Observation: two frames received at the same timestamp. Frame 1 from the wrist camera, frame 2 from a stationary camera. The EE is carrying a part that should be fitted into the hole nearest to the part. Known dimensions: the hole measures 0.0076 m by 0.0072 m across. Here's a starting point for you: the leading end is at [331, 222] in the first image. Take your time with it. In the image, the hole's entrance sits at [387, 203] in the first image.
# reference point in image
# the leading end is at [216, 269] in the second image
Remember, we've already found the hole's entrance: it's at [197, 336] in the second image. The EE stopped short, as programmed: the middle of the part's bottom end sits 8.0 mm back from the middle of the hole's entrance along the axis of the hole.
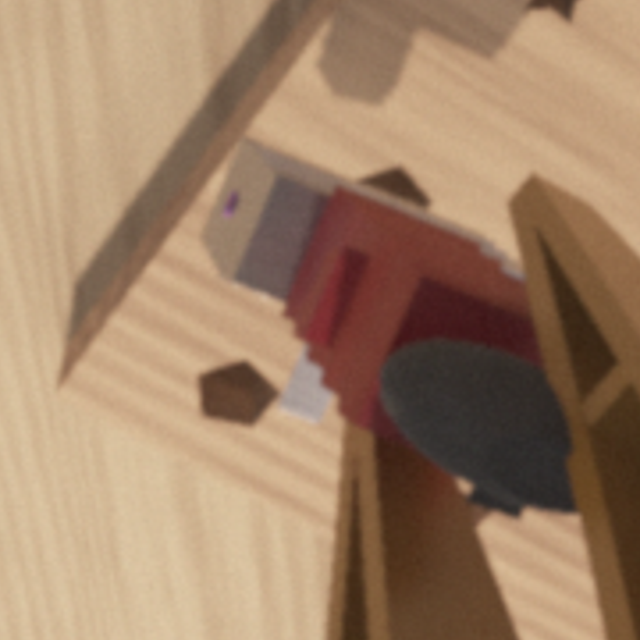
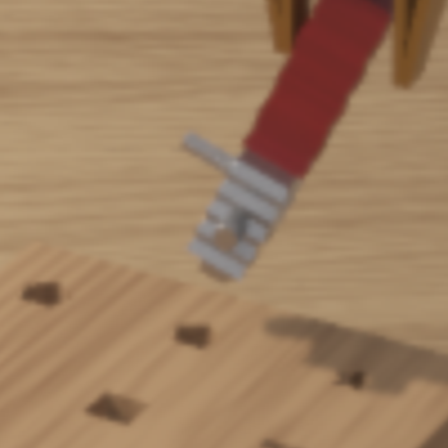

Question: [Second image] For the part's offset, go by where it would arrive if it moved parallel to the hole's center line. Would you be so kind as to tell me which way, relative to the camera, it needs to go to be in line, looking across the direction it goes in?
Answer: Toward the camera

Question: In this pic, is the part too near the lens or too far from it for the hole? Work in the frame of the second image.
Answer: Too far

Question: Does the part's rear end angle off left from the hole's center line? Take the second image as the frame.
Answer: no

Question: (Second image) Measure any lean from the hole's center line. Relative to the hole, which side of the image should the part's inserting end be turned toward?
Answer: Right

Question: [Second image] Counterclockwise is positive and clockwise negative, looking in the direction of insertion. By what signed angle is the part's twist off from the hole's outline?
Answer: +9°

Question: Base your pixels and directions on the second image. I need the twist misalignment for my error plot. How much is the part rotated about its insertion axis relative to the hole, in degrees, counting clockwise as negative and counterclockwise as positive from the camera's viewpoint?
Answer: 9°

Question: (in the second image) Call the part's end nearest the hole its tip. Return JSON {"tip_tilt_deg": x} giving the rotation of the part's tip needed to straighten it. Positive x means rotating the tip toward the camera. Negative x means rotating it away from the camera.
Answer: {"tip_tilt_deg": 6}

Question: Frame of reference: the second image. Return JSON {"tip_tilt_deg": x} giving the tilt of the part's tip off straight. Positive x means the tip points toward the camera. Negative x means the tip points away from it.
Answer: {"tip_tilt_deg": -6}

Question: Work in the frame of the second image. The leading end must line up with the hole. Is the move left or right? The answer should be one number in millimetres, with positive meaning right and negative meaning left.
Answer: -2
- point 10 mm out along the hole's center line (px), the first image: [391, 265]
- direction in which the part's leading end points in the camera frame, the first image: [-0.06, -0.28, 0.96]
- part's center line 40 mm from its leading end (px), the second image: [341, 38]
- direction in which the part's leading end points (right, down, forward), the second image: [-0.36, 0.67, 0.65]
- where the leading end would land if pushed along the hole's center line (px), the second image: [213, 319]
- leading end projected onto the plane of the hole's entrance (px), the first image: [330, 173]
